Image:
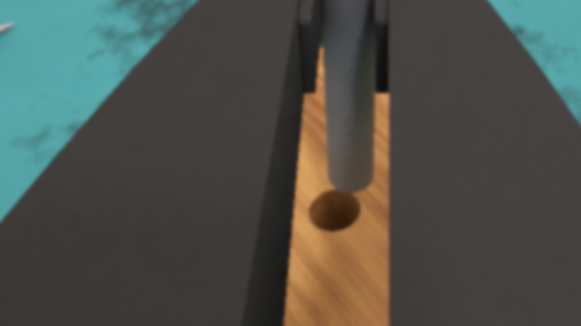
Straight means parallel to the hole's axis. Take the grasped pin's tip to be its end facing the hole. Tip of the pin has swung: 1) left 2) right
1
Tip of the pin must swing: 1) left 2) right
2
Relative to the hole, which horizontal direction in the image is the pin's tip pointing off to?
Left
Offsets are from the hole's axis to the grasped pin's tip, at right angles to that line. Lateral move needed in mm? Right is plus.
-3.3 mm
